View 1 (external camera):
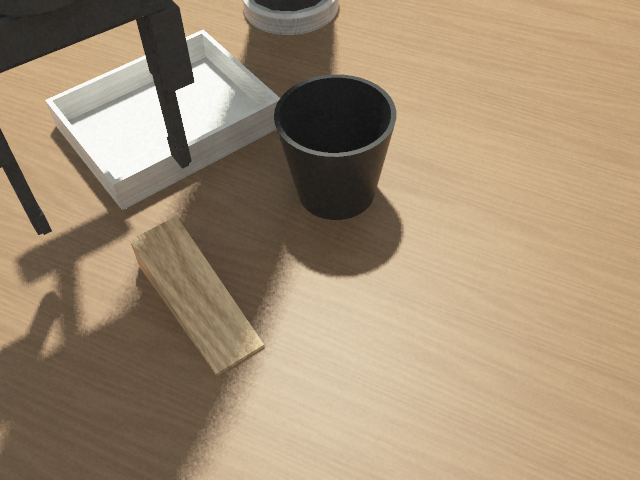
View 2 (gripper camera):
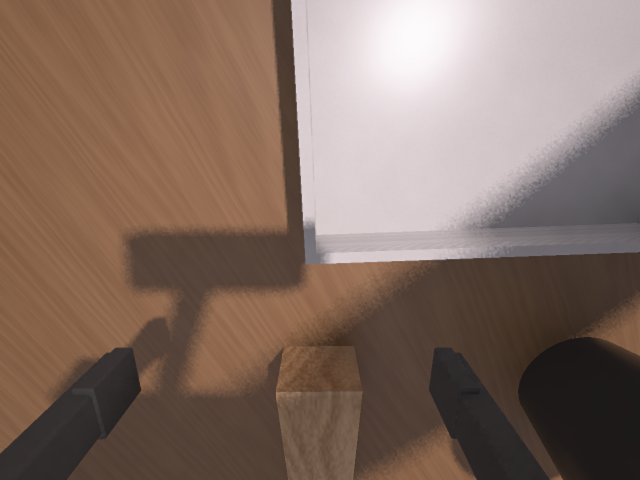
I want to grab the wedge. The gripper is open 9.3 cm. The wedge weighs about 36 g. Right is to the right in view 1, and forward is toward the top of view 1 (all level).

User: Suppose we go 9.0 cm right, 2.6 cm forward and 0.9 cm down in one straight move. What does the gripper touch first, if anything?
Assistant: The cup
